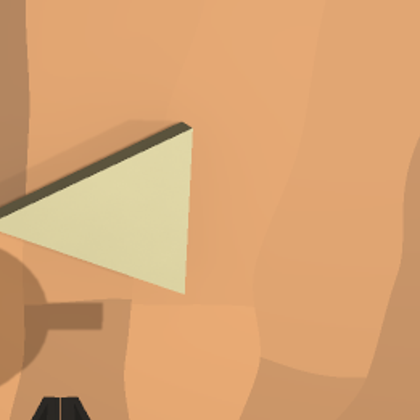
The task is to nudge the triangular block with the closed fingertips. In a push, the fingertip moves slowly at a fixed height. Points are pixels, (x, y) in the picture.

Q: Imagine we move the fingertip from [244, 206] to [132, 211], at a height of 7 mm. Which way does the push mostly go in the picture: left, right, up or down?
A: left

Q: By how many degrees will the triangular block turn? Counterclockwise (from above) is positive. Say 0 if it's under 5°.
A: 0
